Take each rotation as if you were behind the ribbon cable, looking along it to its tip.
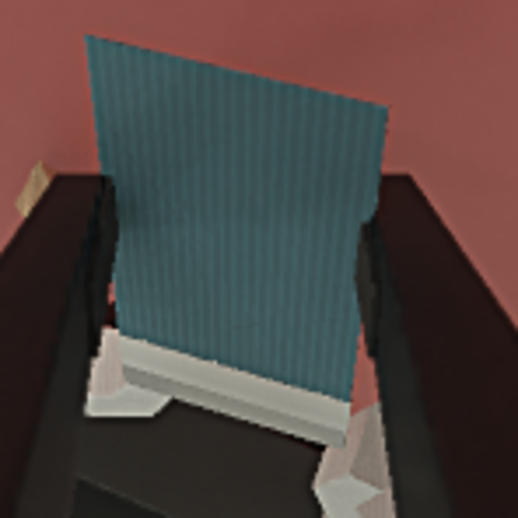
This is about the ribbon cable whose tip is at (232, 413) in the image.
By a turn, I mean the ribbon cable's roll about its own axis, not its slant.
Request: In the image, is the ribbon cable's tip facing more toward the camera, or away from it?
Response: away
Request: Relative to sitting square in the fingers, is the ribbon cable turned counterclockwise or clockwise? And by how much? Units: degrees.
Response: clockwise, 19.9 degrees
